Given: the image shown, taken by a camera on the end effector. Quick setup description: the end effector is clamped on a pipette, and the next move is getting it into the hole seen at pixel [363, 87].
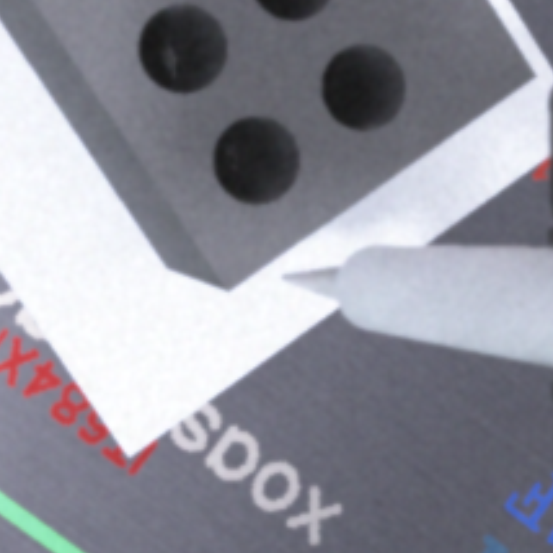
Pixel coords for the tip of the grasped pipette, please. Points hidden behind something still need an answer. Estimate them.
(285, 277)
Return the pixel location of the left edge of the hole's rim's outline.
(321, 87)
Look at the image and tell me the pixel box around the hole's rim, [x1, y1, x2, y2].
[321, 44, 405, 131]
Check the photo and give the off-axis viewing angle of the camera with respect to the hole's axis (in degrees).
15
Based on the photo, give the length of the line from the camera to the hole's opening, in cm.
23.4 cm
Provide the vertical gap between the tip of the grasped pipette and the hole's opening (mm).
7.5
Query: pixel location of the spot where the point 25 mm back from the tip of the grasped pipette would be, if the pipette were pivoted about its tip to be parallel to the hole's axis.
(333, 291)
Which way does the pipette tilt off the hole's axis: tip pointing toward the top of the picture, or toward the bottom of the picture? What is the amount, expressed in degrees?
2° down
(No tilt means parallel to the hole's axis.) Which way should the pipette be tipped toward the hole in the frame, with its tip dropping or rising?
rising
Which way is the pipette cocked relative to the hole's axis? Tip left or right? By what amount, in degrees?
0°
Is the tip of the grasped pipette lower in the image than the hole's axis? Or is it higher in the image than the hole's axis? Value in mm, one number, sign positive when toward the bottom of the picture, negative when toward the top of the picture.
24.4
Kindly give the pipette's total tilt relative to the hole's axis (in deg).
2
